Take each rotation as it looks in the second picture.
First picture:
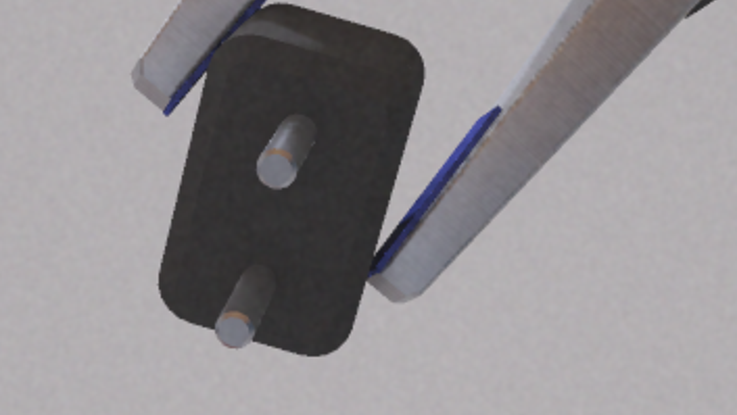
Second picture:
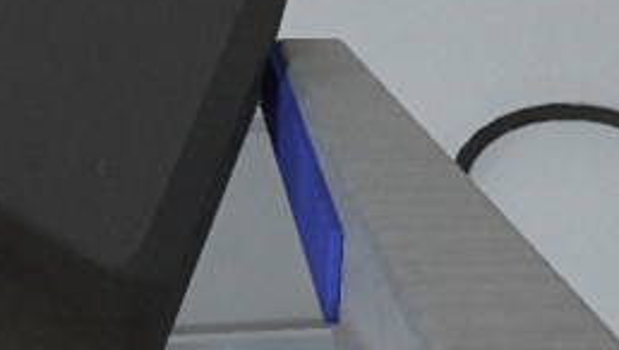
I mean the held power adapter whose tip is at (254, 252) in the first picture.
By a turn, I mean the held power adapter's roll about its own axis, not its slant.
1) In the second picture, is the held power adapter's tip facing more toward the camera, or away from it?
Away

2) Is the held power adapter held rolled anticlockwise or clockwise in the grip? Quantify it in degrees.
Clockwise, 25°
